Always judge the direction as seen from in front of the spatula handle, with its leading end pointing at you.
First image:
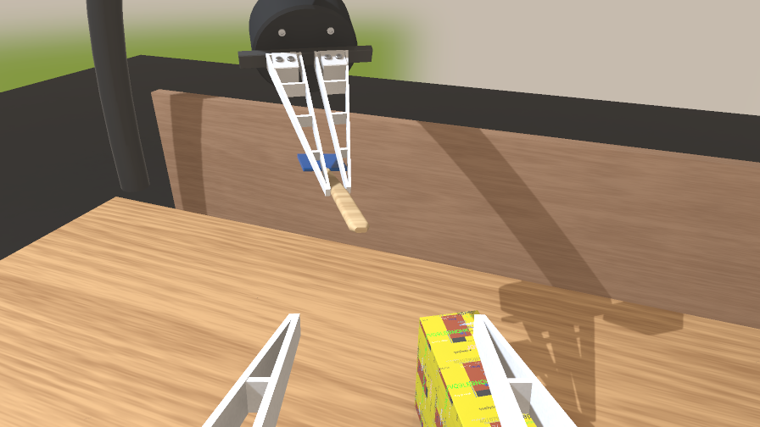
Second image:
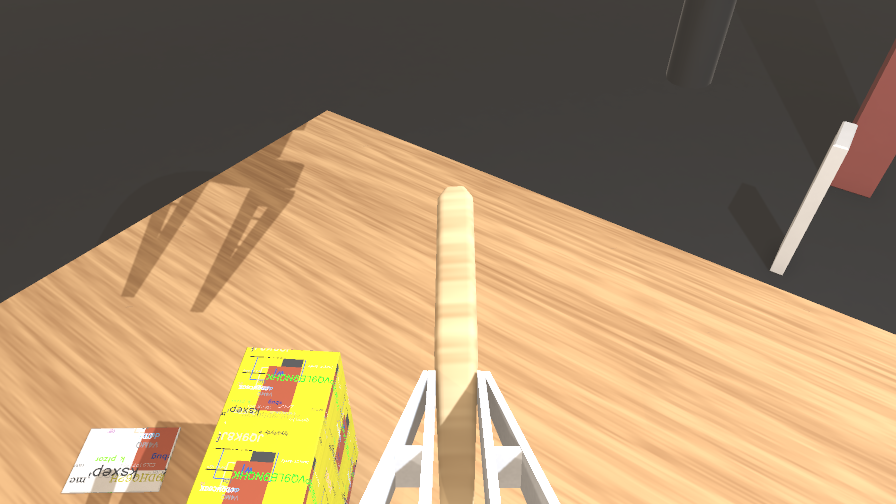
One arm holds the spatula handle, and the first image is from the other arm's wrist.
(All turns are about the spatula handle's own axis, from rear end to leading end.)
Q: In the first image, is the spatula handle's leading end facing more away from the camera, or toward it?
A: Toward
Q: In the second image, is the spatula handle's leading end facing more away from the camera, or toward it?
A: Away
